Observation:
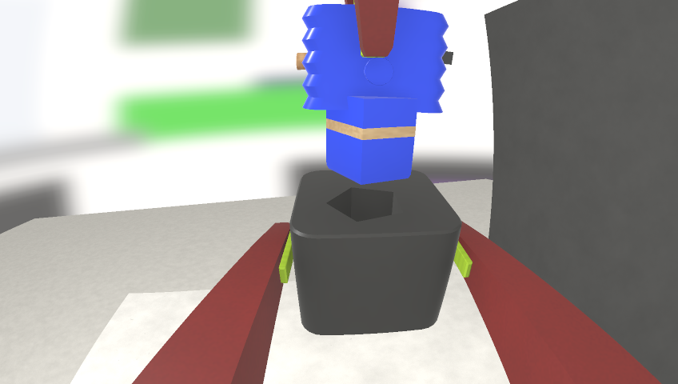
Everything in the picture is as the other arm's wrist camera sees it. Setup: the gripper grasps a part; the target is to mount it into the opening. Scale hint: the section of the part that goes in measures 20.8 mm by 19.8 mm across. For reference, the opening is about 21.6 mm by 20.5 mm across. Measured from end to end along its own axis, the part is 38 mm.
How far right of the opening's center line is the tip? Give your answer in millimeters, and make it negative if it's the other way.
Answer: +0.7
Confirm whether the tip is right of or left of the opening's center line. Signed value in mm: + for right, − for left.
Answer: +0.7
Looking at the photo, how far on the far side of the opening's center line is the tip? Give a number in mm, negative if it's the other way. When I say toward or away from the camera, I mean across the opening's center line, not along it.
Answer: -4.7
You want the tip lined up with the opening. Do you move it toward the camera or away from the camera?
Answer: Away
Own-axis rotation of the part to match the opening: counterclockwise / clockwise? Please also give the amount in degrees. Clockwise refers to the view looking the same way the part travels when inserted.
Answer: 0°
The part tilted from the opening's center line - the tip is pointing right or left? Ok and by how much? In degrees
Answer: 1° left
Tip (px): (370, 168)
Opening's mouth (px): (366, 202)
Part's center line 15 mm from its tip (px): (372, 109)
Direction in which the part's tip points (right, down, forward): [-0.01, 0.90, 0.44]
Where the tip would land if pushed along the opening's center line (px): (368, 210)
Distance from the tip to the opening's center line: 4.7 mm
